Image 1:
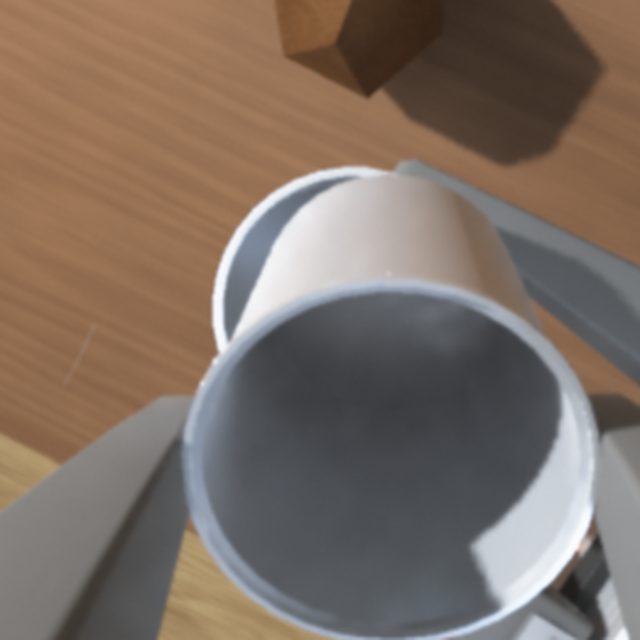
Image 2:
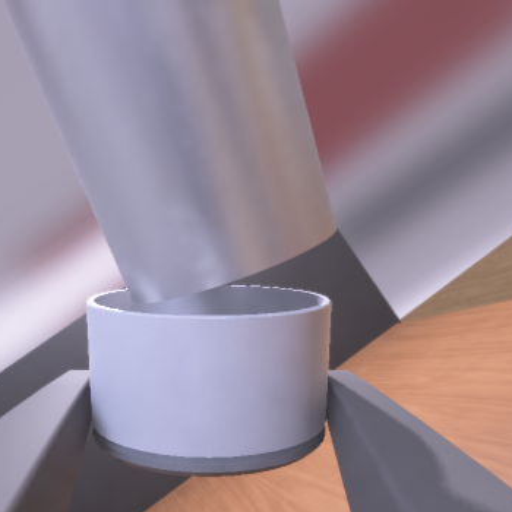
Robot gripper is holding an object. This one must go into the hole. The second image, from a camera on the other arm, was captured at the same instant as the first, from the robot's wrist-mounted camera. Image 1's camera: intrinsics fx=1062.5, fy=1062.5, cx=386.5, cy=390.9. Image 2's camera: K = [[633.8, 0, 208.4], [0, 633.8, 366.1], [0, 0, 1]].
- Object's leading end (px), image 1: [389, 299]
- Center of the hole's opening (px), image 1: [357, 311]
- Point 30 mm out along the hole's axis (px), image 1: [377, 319]
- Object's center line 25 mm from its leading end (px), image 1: [390, 346]
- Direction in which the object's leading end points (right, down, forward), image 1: [0.00, -0.42, 0.91]
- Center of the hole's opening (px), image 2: [208, 297]
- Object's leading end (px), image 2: [232, 262]
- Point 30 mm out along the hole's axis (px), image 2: [208, 170]
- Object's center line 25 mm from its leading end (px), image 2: [196, 158]
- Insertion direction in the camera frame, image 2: [0.00, 0.97, 0.23]
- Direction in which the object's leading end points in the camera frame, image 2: [0.33, 0.90, 0.28]
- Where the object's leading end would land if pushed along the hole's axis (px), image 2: [231, 299]
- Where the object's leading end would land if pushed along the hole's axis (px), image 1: [383, 297]
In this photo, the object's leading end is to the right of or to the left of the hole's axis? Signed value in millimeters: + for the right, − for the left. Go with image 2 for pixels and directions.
+5.6
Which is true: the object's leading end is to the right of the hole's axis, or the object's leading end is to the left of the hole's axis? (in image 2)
Right
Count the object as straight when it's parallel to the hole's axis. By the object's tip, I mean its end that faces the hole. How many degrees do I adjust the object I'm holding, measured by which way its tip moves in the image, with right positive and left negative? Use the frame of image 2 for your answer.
-19°
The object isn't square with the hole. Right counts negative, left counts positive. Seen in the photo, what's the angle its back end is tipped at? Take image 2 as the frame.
19°
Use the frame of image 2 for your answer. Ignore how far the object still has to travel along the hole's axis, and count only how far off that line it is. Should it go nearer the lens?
No
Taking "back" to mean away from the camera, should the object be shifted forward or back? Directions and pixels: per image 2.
back
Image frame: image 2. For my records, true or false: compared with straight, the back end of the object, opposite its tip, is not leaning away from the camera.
True
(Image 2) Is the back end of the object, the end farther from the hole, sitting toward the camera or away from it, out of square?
Toward the camera
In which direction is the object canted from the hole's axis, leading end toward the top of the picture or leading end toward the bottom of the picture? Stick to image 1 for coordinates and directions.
Up
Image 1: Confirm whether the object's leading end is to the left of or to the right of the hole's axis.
Right
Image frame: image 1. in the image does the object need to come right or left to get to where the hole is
left
